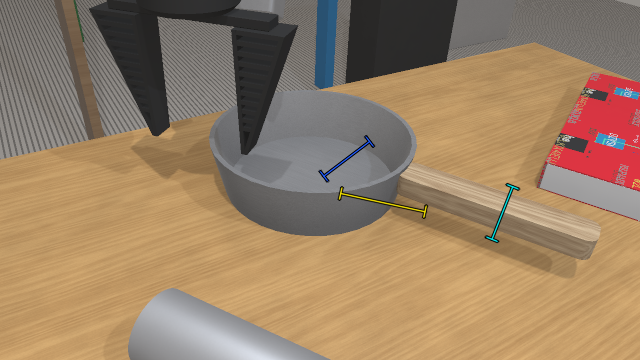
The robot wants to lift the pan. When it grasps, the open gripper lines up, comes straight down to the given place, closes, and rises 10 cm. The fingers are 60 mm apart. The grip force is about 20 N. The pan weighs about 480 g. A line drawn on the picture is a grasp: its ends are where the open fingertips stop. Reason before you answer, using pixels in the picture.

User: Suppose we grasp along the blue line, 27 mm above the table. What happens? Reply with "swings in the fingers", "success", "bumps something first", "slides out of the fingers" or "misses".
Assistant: Open fingertips: (323, 176) and (369, 141)
Way in: clear.
Between the pads: nothing. They close 22 mm to the side of it.
Answer: misses
